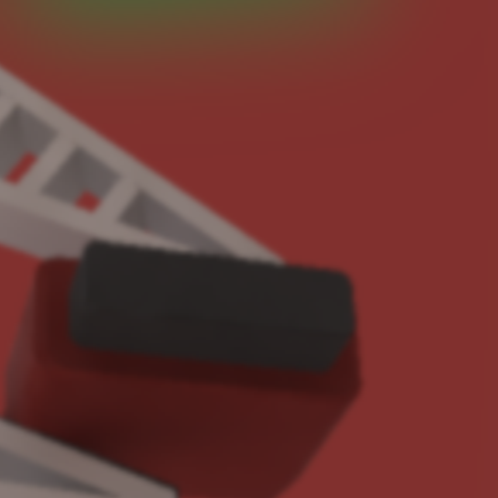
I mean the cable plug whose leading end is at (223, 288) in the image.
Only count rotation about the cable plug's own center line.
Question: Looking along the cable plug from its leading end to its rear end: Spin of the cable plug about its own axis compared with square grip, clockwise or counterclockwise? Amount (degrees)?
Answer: 31 deg counterclockwise
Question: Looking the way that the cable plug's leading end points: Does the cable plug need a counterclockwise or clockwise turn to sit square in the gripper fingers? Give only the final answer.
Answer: Counterclockwise
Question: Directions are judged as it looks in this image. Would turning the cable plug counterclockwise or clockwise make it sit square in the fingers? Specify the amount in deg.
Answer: 31 deg clockwise
